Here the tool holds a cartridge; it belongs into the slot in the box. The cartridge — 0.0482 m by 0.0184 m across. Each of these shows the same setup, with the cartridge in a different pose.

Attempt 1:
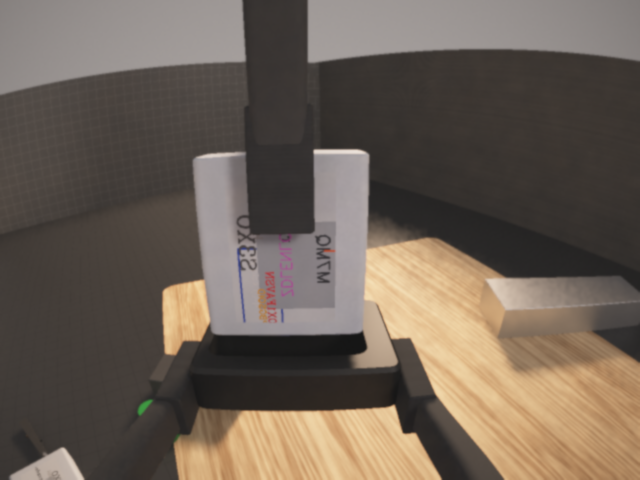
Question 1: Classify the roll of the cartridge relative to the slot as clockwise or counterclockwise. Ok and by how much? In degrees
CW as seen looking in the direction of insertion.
0.0°
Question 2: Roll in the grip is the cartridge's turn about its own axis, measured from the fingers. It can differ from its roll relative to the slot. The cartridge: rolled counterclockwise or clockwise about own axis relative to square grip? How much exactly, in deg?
0.0°
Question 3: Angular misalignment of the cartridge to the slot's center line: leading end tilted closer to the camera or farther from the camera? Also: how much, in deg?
0.0°
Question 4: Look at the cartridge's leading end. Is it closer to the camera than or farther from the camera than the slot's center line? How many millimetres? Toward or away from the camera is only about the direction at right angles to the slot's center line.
0.0 mm
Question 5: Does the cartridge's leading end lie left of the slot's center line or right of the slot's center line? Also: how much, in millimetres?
0.0 mm
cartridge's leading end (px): (287,321)

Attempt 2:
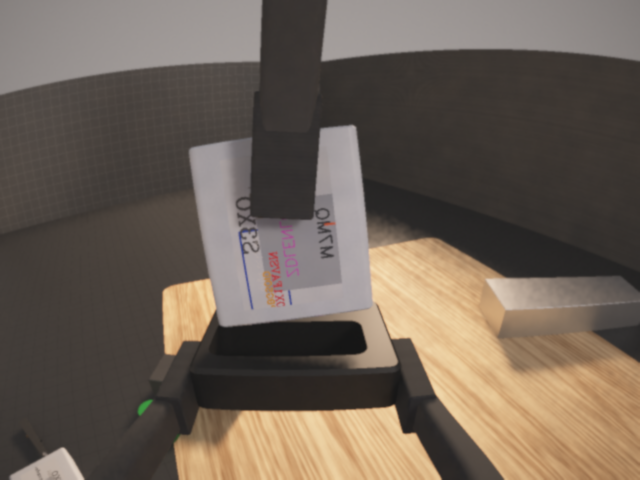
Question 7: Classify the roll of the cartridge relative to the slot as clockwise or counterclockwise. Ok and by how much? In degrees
counterclockwise, 2.2°
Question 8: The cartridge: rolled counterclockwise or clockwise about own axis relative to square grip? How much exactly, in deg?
counterclockwise, 1.0°
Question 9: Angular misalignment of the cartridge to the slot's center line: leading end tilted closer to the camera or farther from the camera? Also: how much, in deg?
closer, 6.0°
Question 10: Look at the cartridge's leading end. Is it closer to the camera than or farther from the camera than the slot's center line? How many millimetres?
closer, 0.3 mm
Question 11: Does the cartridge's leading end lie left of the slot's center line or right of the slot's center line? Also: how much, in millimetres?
right, 2.9 mm
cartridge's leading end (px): (295,308)

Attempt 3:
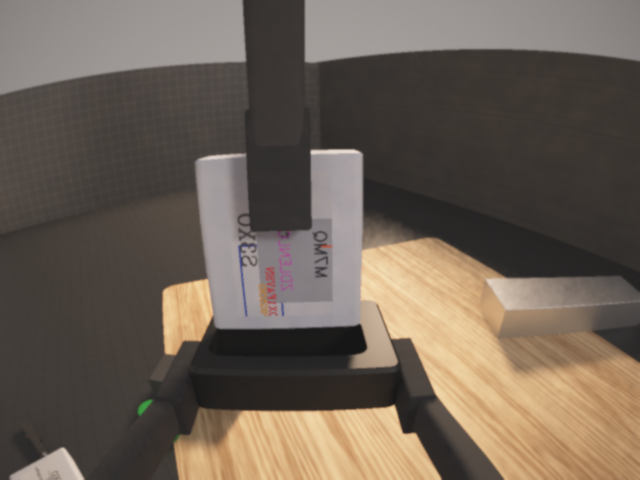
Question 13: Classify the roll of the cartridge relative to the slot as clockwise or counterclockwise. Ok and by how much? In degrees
counterclockwise, 0.1°
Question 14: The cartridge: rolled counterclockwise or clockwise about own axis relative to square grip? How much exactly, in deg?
0.0°
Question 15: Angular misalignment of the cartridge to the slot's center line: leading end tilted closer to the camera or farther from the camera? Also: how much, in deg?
closer, 0.1°
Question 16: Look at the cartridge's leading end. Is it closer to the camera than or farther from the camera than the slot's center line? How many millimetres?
farther, 5.1 mm
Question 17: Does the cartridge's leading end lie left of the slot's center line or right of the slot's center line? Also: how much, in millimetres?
right, 0.2 mm
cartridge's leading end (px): (287,315)

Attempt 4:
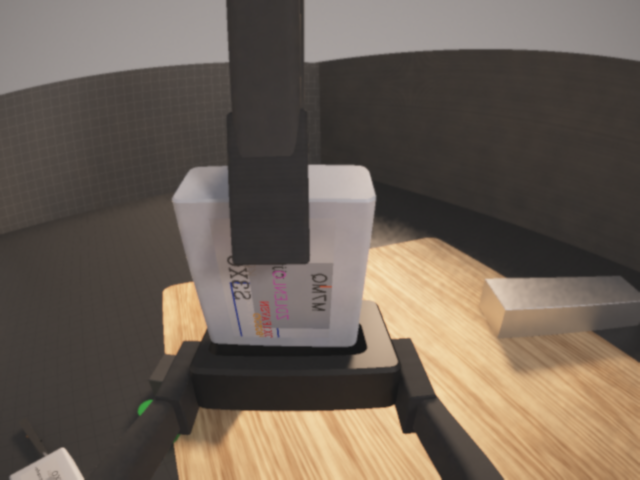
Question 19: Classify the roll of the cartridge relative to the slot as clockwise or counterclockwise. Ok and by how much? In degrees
clockwise, 1.5°
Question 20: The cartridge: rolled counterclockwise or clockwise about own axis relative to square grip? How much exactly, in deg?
clockwise, 0.4°
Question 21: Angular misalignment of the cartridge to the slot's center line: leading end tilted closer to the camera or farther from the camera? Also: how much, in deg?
farther, 20.2°
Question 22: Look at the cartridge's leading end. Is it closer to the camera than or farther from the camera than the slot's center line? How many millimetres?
farther, 2.2 mm
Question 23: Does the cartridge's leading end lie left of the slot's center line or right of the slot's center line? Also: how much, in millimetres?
left, 1.3 mm
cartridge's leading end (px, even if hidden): (283,324)
